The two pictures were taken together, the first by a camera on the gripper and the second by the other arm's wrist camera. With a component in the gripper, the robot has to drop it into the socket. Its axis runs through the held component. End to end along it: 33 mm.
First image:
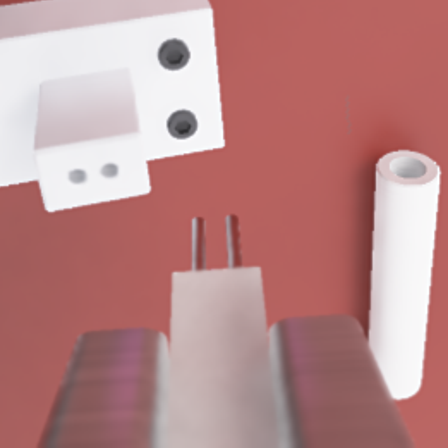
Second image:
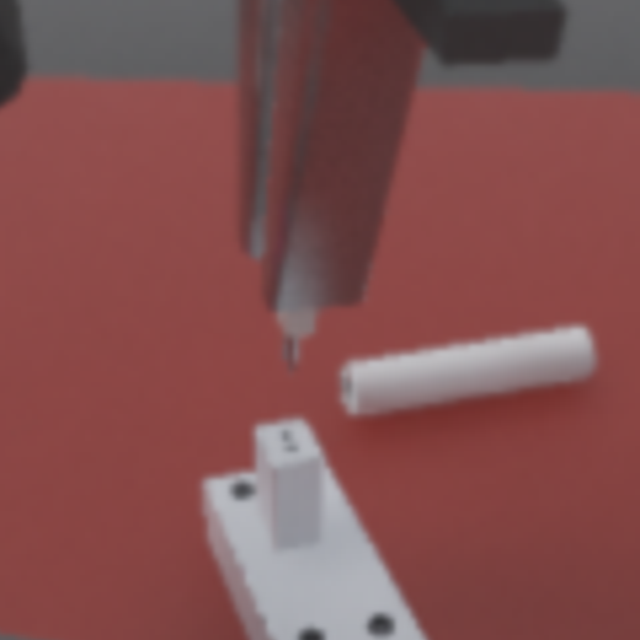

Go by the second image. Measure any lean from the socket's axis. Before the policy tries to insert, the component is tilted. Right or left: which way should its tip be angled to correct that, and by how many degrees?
Right, 6 degrees

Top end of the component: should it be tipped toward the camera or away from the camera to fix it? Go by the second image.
away

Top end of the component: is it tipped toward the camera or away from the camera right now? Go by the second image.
toward

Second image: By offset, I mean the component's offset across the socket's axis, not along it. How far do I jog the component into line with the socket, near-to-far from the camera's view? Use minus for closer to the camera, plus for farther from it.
-12.5 mm
